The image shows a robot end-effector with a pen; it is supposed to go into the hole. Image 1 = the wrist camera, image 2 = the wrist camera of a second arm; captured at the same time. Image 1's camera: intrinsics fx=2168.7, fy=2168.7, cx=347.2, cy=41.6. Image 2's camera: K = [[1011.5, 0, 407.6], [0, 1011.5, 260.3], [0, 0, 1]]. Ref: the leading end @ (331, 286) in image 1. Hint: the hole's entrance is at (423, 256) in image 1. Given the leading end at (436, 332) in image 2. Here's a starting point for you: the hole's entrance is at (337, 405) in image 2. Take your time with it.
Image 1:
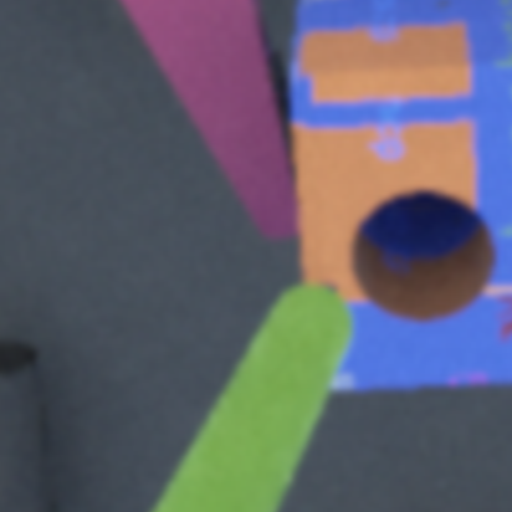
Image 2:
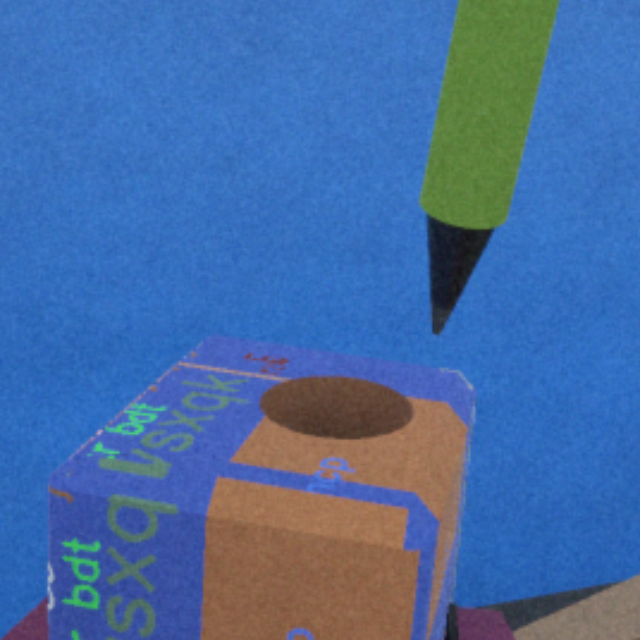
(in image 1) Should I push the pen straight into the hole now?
Not yet. Swing the pen's rear end 7.2 degrees right and 10.7 degrees farther from the camera, pivoting on its leading end. Shift the pen 9.6 mm right. Then slide it straight in.
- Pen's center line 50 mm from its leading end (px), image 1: (243, 459)
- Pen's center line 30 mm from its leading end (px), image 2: (503, 25)
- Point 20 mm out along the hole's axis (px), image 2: (352, 213)
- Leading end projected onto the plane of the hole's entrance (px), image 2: (426, 427)
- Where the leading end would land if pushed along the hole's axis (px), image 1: (333, 244)

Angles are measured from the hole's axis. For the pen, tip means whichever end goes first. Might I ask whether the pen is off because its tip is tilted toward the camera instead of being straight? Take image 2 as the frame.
No

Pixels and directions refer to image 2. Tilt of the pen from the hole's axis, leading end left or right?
Left

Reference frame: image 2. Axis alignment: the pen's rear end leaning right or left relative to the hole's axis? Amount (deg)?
Right, 4.9 degrees
